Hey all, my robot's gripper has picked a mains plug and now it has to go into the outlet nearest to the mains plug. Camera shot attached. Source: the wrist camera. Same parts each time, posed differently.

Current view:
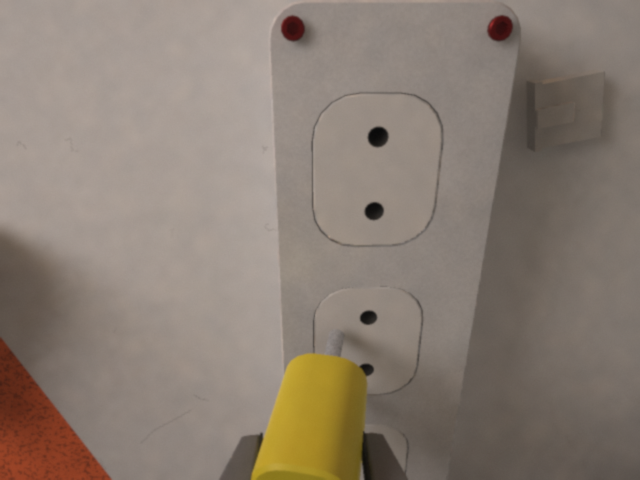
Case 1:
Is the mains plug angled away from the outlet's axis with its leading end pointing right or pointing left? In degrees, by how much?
11.8° right
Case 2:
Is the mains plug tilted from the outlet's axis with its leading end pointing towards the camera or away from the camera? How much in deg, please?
3.1° towards
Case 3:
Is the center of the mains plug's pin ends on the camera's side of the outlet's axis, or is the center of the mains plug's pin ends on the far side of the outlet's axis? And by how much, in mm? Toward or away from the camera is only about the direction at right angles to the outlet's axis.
3 mm to the far side
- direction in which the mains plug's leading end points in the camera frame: [0.17, -0.49, 0.85]

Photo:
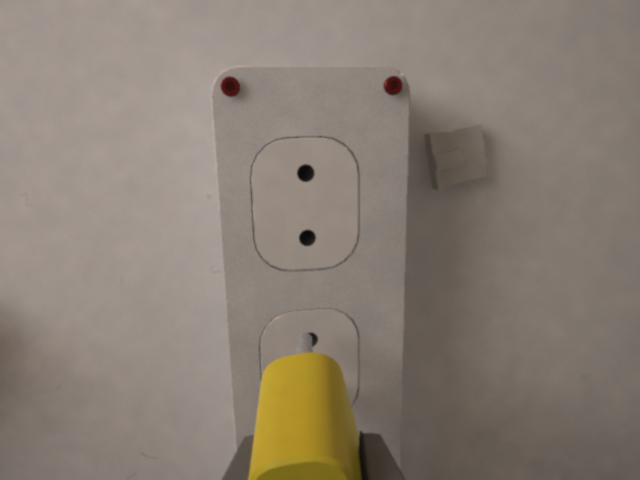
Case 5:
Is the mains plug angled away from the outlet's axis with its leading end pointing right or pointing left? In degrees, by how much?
10.0° right
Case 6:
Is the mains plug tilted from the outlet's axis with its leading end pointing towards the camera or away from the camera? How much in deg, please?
10.1° towards
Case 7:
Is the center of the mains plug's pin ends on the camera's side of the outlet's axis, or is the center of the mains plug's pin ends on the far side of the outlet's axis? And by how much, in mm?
6 mm to the camera's side
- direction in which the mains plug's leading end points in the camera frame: [-0.02, -0.43, 0.90]

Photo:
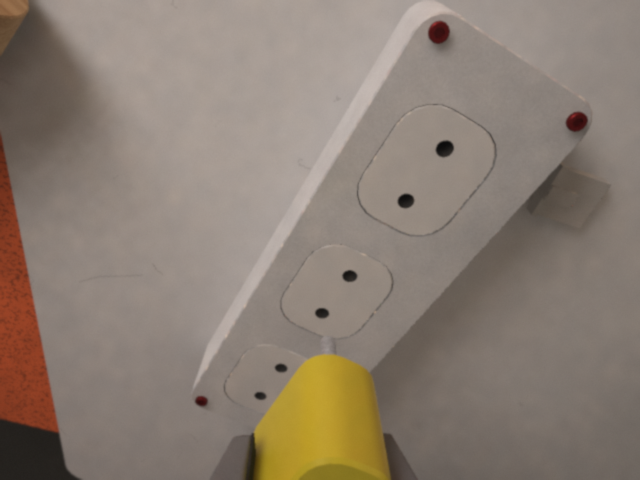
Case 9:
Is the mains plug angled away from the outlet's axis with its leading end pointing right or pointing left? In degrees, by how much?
3.8° left
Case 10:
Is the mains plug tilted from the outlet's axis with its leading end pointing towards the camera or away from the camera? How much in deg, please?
6.9° away
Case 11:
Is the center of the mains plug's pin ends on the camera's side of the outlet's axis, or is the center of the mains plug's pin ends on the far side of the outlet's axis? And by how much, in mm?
4 mm to the far side
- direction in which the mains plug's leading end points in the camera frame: [-0.02, -0.43, 0.90]

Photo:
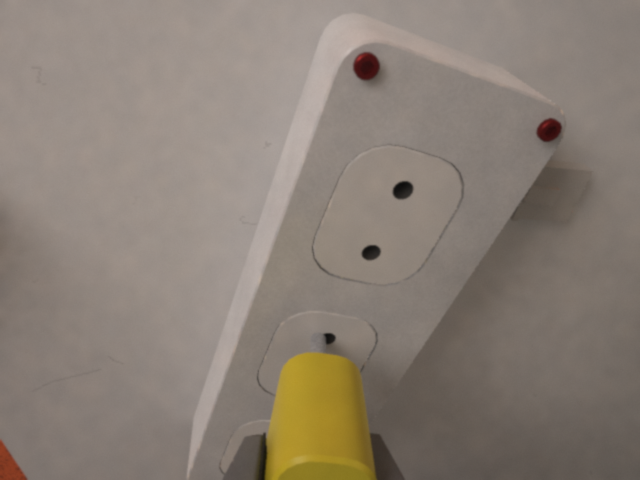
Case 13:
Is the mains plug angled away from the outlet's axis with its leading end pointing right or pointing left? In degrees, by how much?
4.2° right
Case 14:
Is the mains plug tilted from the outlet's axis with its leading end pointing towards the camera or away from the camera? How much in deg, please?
10.7° away
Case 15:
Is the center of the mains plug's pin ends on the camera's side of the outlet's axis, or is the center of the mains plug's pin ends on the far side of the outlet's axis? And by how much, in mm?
1 mm to the camera's side
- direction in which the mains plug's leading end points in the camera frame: [-0.02, -0.43, 0.90]

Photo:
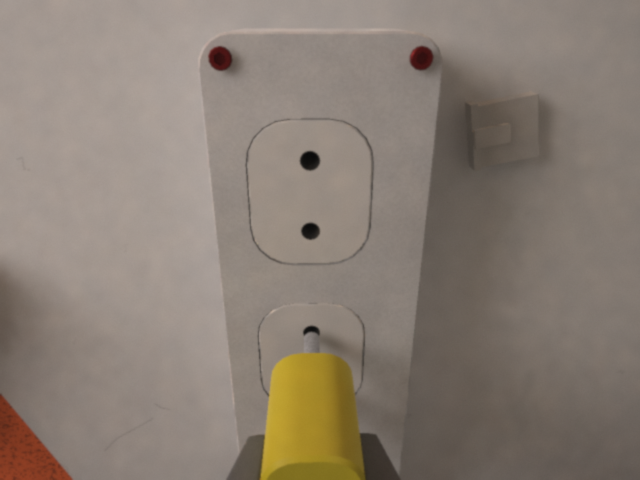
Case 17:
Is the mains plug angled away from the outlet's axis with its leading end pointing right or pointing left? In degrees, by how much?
0.0°
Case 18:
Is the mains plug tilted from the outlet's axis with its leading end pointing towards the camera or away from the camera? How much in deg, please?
0.0°
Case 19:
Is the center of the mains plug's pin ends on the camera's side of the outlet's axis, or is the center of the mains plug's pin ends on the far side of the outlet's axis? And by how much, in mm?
0 mm
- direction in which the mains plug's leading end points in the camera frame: [-0.02, -0.43, 0.90]
